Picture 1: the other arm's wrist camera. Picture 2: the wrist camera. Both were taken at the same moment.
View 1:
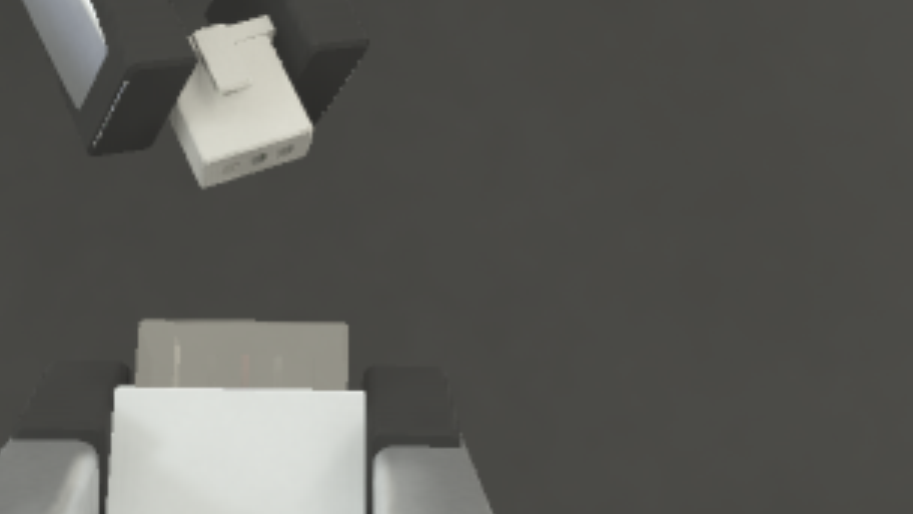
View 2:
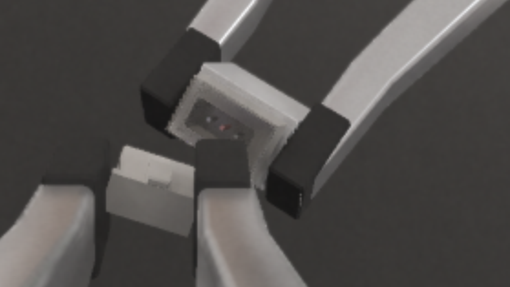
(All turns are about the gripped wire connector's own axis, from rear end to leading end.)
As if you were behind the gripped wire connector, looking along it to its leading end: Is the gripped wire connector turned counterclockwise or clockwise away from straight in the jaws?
clockwise
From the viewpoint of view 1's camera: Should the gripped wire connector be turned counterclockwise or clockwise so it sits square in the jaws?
clockwise
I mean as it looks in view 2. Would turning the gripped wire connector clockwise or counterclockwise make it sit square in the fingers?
counterclockwise
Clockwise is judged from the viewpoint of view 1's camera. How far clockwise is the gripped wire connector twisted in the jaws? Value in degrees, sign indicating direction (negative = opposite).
-18
